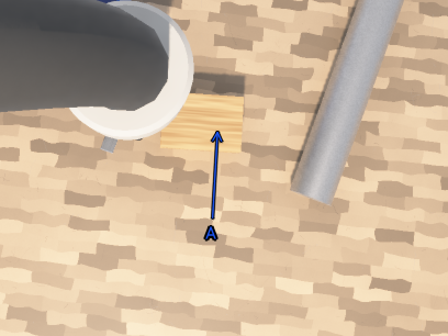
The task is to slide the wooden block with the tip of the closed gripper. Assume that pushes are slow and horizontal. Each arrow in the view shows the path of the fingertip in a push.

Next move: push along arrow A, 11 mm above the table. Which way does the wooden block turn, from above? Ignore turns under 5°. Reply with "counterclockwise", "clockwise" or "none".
counterclockwise
